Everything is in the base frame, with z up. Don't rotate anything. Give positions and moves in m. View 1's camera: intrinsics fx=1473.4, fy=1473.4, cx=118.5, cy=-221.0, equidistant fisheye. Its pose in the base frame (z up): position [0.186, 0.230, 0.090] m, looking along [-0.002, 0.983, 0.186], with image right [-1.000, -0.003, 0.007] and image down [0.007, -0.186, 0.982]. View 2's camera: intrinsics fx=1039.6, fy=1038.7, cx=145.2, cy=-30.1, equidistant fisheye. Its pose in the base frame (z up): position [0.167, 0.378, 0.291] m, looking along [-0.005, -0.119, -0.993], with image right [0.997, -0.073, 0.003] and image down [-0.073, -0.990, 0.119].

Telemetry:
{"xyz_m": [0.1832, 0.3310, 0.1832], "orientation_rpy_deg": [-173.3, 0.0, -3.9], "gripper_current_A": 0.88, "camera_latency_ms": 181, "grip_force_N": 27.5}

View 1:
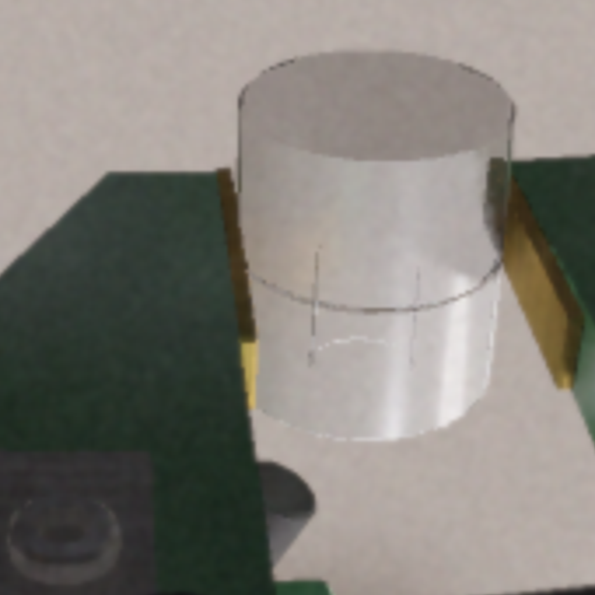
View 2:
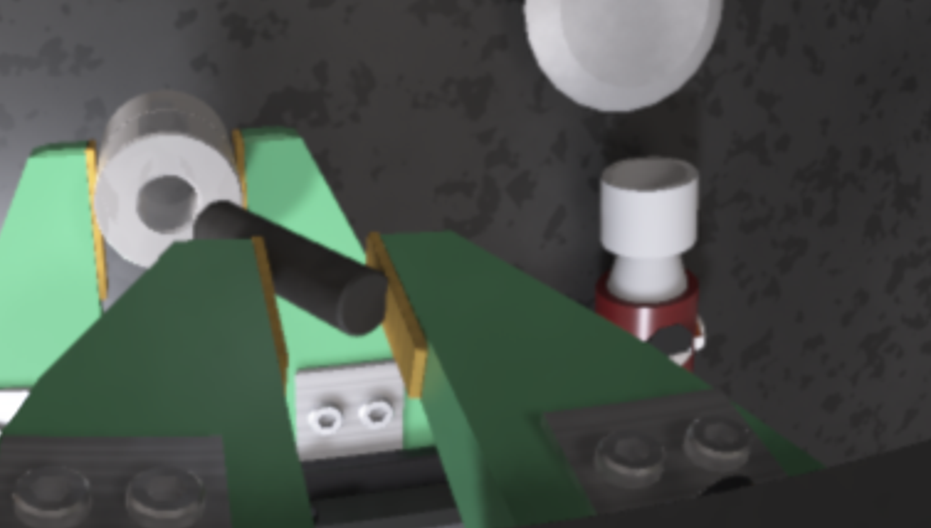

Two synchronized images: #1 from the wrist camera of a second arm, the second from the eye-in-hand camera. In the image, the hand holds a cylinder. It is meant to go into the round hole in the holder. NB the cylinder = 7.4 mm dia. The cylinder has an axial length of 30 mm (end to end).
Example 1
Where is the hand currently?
[0.1832, 0.3310, 0.1832]
